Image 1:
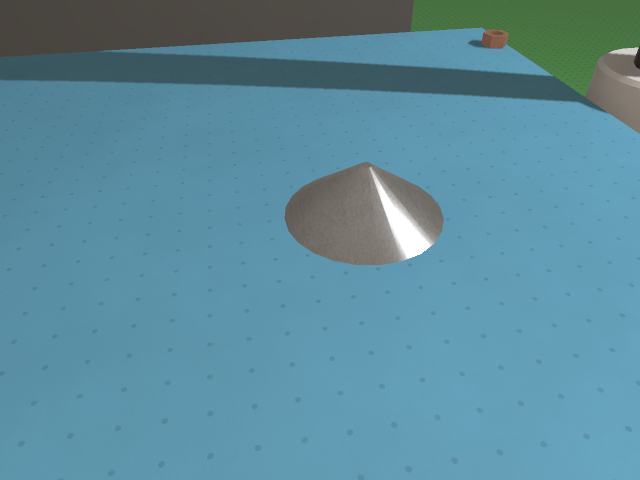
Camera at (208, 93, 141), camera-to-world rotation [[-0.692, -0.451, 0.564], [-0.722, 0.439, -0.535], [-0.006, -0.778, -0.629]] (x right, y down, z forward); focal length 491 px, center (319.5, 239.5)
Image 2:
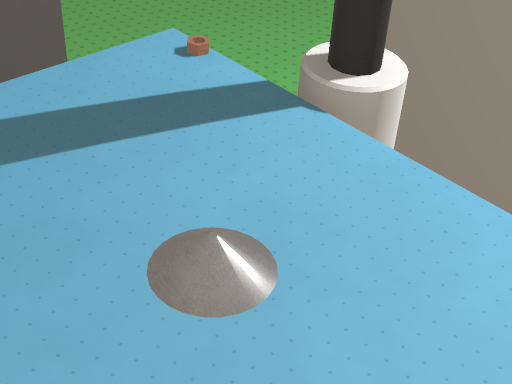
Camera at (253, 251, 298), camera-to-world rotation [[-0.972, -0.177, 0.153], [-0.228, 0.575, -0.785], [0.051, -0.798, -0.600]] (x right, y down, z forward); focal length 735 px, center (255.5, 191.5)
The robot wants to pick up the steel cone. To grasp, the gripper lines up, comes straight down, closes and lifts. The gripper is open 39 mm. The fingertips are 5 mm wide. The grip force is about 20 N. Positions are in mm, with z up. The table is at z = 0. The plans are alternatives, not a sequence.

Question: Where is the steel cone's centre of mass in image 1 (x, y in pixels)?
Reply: (364, 200)

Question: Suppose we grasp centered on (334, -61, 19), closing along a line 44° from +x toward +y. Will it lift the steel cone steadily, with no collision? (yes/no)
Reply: no

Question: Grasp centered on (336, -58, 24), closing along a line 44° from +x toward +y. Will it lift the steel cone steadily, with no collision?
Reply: No.
